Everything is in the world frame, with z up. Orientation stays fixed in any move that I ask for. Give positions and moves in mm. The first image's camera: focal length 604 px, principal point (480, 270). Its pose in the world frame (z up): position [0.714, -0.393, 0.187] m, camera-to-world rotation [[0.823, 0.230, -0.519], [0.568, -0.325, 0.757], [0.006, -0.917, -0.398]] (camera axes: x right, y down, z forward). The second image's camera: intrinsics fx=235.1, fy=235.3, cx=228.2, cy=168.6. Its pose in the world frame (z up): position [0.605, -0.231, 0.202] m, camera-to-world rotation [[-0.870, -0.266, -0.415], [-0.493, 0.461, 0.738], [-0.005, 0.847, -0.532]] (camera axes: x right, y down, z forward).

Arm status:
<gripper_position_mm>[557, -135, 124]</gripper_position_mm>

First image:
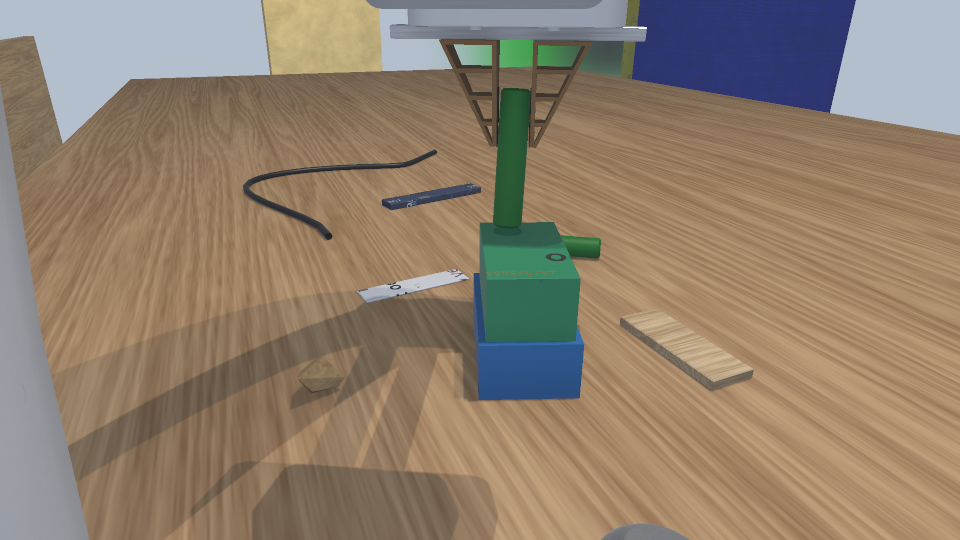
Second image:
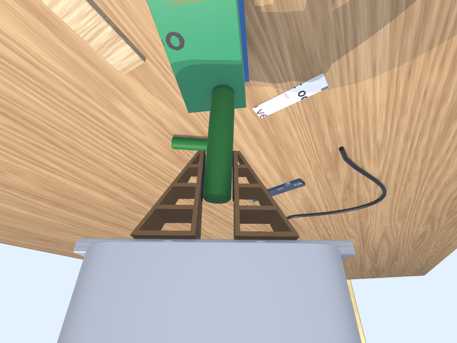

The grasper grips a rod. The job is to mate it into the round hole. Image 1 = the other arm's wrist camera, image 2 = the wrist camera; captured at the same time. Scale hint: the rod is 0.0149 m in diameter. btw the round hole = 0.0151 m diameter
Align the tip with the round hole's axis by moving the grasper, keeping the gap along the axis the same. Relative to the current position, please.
[-1, 2, 0]

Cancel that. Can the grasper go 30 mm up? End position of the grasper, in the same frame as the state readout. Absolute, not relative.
[557, -135, 154]
